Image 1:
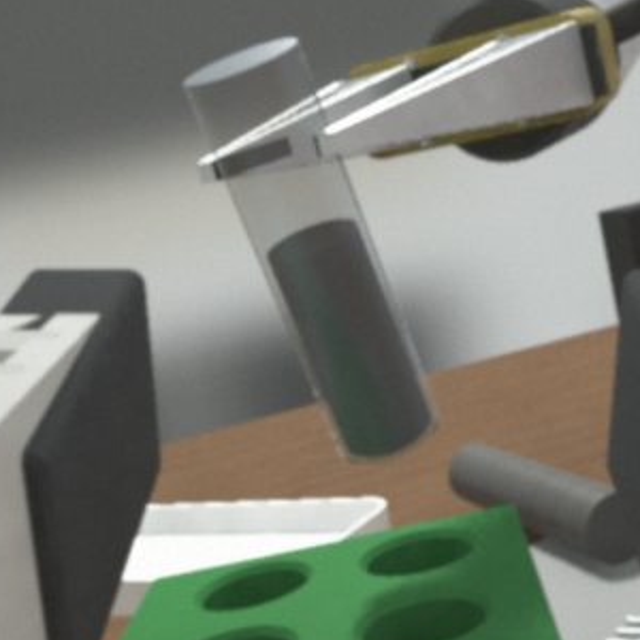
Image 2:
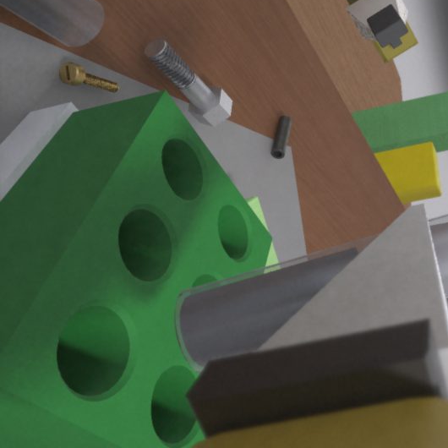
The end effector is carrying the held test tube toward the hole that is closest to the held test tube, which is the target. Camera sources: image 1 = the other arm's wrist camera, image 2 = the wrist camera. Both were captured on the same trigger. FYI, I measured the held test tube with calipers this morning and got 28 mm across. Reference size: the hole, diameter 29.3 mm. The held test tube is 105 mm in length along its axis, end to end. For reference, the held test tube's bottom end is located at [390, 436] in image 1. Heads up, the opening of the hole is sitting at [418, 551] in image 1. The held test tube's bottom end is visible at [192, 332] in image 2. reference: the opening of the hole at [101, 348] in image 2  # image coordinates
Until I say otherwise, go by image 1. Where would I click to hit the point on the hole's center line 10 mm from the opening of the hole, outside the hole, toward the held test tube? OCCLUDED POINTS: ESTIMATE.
[410, 516]

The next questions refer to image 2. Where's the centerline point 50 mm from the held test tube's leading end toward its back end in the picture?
[341, 287]

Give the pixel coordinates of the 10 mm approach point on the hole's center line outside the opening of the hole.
[127, 344]

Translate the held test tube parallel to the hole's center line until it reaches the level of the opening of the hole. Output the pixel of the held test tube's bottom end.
[103, 346]

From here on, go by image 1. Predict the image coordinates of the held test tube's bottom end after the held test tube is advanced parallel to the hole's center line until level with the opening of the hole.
[416, 553]

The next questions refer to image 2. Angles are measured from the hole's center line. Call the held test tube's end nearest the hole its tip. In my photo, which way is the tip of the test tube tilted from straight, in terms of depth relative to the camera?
Toward the camera

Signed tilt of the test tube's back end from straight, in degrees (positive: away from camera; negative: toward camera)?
+15°

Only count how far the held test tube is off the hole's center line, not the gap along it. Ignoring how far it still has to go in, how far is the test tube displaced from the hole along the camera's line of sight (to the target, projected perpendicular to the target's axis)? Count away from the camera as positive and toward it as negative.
+1 mm

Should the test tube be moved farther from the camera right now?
No

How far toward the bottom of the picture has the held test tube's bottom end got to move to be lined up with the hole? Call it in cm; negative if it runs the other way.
0.1

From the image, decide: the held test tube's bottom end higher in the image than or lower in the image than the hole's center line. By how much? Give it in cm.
Higher, 0.1 cm

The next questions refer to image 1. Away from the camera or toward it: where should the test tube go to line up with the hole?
Away from it
